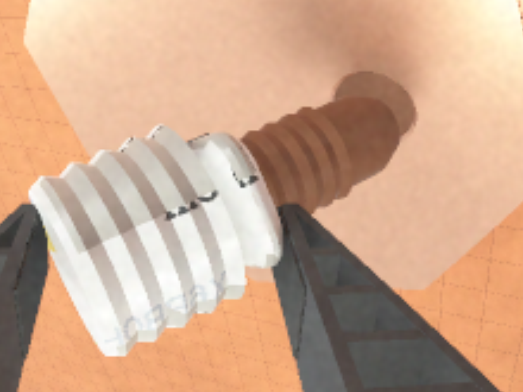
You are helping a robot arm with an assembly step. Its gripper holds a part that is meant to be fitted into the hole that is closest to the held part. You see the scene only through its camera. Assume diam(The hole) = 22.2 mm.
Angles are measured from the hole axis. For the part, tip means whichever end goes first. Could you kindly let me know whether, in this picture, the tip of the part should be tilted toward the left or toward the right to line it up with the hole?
The tip should be tilted toward the left.

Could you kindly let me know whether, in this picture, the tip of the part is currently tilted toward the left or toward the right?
The tip is tilted toward the right.

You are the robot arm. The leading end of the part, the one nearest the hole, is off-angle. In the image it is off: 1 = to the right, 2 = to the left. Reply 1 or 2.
1

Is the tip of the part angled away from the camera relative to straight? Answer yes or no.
no

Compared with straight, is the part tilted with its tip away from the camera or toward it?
It's tilted with its tip toward the camera.

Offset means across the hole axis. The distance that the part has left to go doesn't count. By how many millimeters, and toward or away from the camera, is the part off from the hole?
3.4 mm toward the camera.

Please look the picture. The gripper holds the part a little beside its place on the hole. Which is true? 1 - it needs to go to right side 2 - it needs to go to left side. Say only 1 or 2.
2
